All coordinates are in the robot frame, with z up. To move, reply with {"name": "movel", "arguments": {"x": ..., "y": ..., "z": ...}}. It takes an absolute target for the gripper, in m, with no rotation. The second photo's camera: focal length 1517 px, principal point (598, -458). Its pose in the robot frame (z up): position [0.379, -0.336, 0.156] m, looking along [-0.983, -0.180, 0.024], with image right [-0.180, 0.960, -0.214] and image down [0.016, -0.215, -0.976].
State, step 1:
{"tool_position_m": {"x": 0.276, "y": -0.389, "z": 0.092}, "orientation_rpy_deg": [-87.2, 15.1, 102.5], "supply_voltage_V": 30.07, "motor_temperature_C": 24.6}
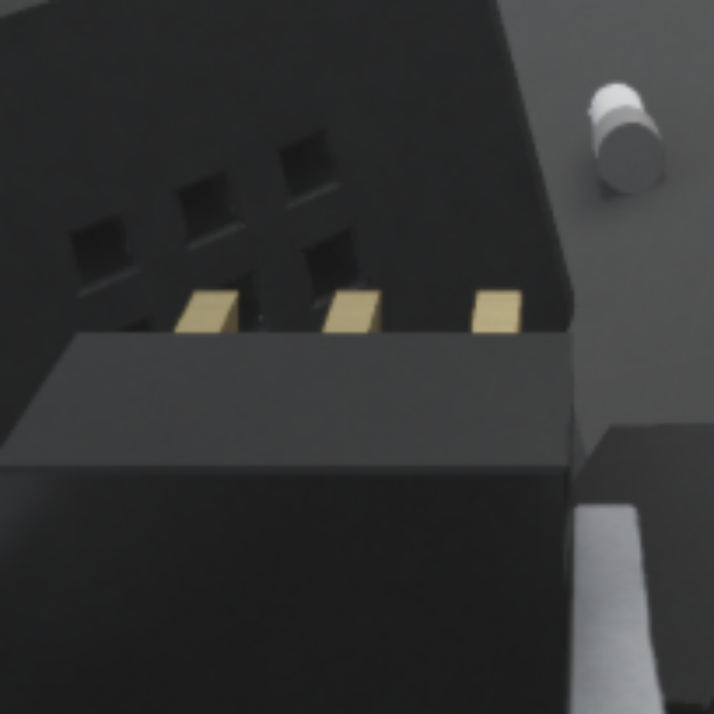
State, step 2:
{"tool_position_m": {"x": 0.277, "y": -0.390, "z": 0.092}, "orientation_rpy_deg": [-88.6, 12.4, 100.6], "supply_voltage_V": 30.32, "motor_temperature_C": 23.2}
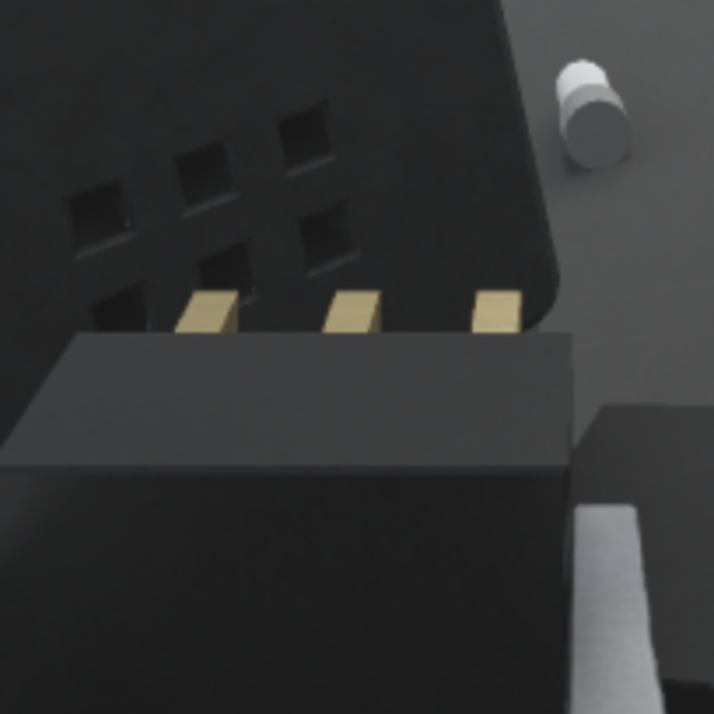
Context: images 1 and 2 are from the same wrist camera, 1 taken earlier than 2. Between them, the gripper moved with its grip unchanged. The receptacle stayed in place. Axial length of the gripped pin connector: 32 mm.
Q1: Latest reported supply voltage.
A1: 30.32 V

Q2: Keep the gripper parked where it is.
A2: {"name": "movel", "arguments": {"x": 0.277, "y": -0.390, "z": 0.092}}

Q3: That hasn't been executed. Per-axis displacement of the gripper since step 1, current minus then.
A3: {"x": 0.001, "y": -0.001, "z": 0.000}

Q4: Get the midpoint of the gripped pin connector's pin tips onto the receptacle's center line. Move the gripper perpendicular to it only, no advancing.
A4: {"name": "movel", "arguments": {"x": 0.277, "y": -0.390, "z": 0.091}}
